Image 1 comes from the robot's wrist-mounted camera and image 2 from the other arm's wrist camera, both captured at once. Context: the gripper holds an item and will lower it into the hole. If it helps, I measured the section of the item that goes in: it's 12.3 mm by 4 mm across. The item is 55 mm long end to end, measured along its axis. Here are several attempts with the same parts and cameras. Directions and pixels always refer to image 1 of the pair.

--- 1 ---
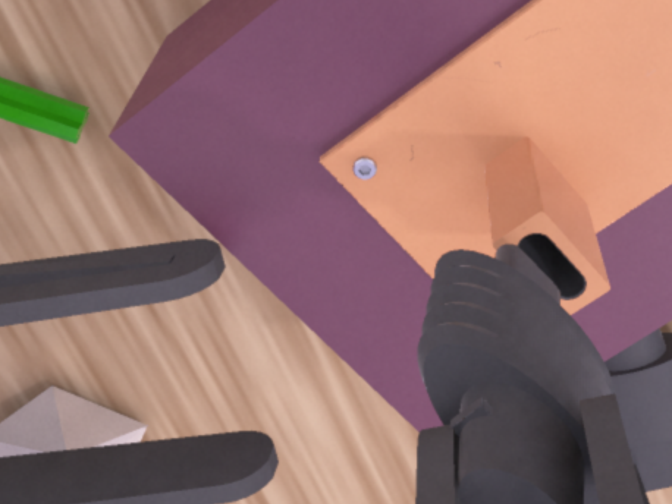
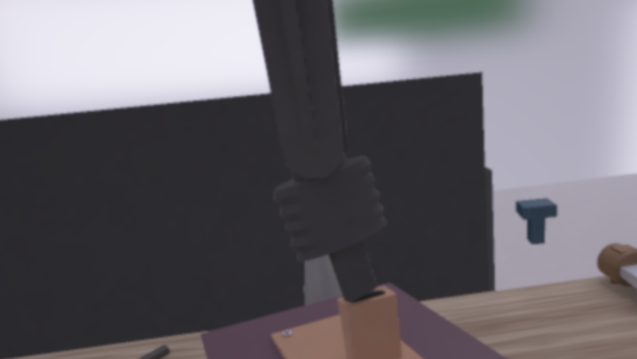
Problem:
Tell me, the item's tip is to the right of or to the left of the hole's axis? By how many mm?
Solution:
left, 3.7 mm
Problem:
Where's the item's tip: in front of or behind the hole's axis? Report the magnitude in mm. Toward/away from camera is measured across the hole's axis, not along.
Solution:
in front, 1.2 mm
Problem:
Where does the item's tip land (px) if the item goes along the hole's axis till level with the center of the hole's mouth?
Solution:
(526, 264)
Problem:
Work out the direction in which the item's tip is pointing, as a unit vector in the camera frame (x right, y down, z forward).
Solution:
[0.11, -0.29, 0.95]
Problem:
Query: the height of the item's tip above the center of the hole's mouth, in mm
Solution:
2.6 mm

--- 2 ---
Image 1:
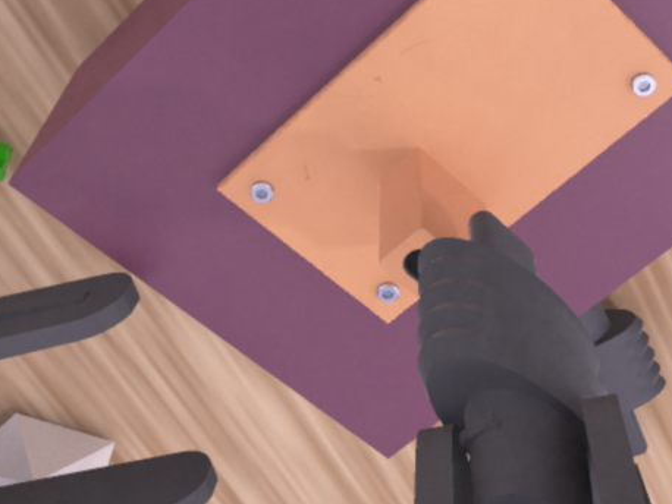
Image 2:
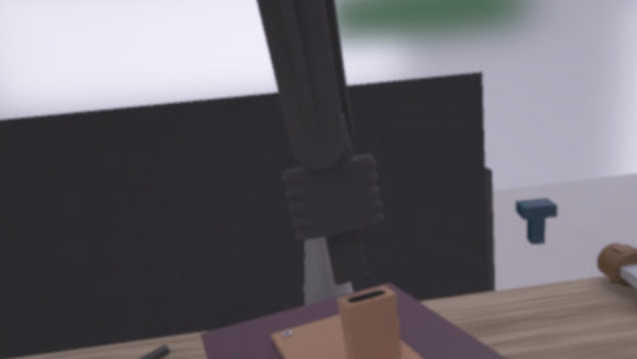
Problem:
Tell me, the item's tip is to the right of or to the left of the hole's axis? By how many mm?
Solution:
right, 9.7 mm
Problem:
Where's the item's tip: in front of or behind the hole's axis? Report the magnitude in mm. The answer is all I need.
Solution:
in front, 7.9 mm
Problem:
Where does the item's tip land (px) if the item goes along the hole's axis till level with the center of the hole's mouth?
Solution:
(499, 229)
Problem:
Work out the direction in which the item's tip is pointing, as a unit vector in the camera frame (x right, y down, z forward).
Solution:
[0.00, -0.42, 0.91]
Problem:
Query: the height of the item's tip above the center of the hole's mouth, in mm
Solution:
2.3 mm

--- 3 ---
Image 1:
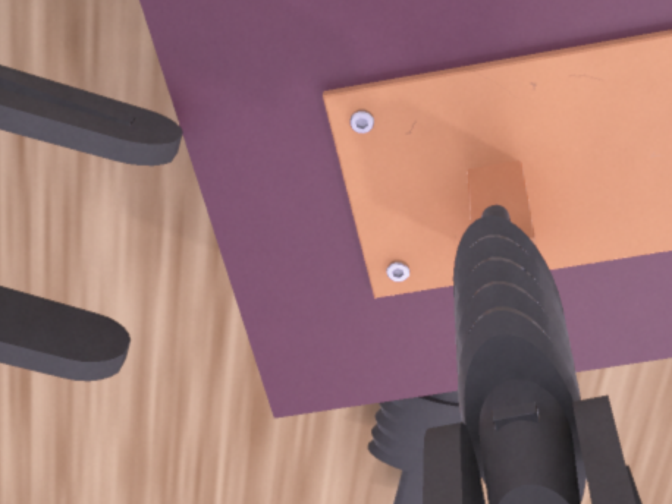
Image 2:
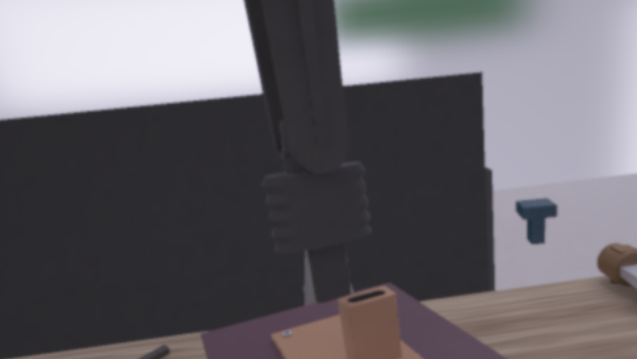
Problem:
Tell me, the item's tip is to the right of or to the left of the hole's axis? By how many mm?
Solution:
left, 0.8 mm
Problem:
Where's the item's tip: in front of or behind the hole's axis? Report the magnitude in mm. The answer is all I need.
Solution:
in front, 11.3 mm
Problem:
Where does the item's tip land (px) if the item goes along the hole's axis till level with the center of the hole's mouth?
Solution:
(499, 228)
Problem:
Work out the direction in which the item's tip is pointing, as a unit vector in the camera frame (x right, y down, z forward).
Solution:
[0.00, -0.42, 0.91]
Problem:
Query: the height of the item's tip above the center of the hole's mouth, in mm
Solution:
2.7 mm

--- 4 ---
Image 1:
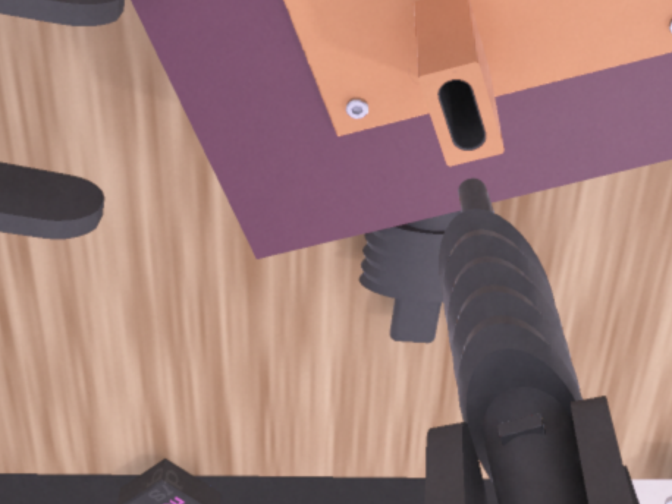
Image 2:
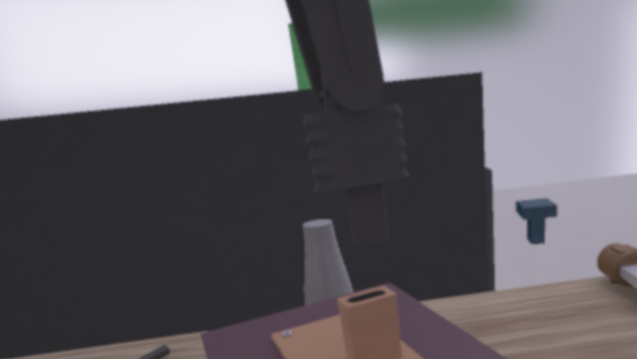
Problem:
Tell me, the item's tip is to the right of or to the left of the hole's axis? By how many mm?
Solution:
right, 0.6 mm
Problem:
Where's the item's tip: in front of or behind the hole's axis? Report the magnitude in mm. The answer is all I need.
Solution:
behind, 4.2 mm
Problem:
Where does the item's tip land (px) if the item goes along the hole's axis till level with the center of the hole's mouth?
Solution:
(469, 137)
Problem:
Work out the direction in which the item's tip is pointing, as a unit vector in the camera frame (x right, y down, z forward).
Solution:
[-0.09, -0.53, 0.85]
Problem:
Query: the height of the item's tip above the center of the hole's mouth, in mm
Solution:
18.0 mm
